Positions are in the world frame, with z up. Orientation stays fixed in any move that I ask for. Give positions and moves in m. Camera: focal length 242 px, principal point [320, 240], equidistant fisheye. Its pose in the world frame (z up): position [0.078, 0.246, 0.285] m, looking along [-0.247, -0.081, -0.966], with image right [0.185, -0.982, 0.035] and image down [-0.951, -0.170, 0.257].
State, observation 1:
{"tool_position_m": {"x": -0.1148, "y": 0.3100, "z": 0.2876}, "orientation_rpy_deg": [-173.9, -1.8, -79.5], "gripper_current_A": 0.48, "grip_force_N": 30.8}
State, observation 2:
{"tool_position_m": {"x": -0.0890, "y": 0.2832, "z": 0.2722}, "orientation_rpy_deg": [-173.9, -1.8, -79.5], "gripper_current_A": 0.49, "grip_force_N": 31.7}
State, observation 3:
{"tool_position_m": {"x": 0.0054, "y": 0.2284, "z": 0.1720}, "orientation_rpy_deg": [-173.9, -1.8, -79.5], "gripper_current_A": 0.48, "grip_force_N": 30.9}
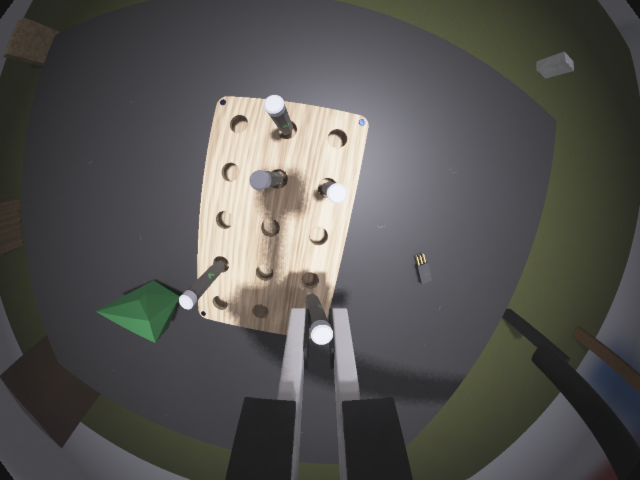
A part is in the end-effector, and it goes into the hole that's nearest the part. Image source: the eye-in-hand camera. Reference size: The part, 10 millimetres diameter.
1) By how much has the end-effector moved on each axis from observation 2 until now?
{"x": 0.0944, "y": -0.0548, "z": -0.1002}
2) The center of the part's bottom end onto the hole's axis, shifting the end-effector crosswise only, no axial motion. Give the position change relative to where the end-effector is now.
{"x": 0.0054, "y": 0.0004, "z": 0.0000}
